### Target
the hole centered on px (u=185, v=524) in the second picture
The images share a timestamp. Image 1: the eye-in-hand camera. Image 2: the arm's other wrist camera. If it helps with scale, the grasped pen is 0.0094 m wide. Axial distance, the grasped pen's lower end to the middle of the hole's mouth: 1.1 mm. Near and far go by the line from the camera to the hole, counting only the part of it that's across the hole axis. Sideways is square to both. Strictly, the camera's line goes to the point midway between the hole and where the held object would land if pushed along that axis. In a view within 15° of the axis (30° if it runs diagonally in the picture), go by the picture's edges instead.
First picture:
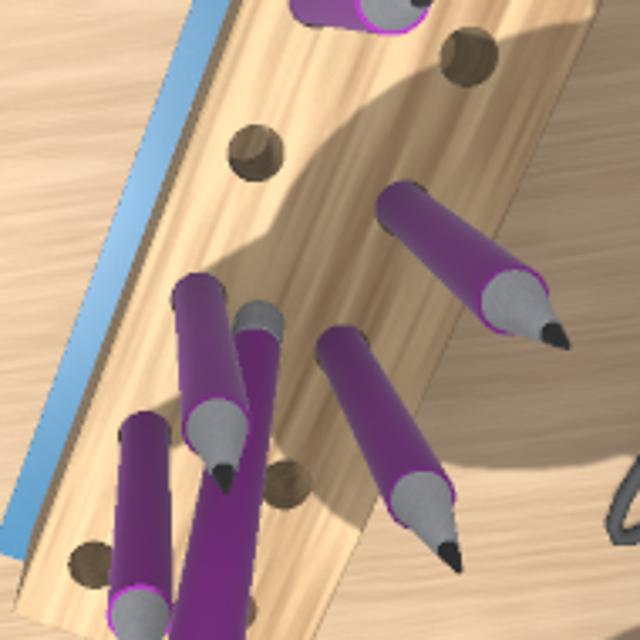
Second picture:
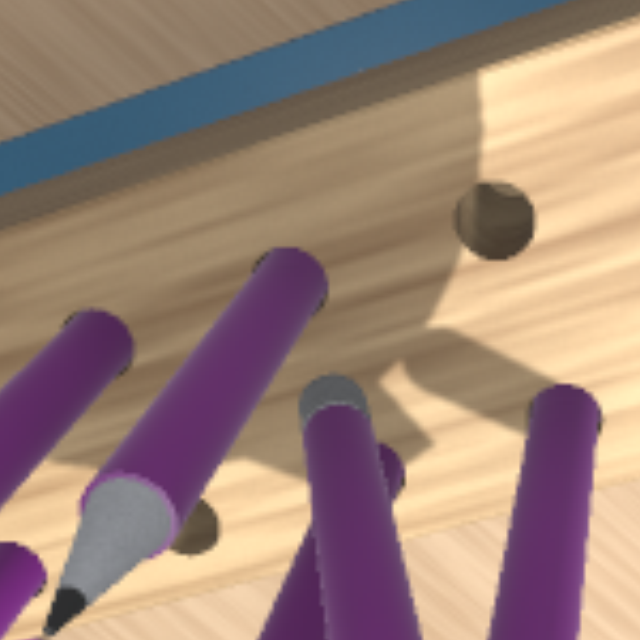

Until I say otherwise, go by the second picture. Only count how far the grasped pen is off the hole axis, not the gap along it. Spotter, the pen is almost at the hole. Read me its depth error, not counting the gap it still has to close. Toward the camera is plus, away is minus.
+29.8 mm
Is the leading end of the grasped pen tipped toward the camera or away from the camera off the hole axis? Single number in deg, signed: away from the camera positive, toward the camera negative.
9
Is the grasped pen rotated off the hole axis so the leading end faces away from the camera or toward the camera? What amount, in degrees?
9° away
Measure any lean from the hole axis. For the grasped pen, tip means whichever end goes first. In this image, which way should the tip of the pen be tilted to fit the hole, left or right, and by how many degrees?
Right, 13 degrees
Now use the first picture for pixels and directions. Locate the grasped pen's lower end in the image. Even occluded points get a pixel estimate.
x=259, y=320
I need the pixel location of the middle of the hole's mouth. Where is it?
x=256, y=153
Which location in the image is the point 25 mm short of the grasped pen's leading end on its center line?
x=248, y=388
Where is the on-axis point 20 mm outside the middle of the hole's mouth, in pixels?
x=266, y=169
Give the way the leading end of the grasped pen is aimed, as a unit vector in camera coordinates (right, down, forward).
[0.15, -0.45, 0.88]
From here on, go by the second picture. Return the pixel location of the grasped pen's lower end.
x=332, y=403
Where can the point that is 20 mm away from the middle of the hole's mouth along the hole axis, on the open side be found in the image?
x=142, y=593
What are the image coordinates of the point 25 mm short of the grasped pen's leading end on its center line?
x=346, y=479
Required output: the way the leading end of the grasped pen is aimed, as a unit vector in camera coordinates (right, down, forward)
[-0.18, -0.44, 0.88]
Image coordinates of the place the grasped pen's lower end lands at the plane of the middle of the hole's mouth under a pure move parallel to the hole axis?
x=334, y=399
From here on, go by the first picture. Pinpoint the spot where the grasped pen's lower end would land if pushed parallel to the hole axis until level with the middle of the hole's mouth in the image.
x=259, y=318
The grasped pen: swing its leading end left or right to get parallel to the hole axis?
Left
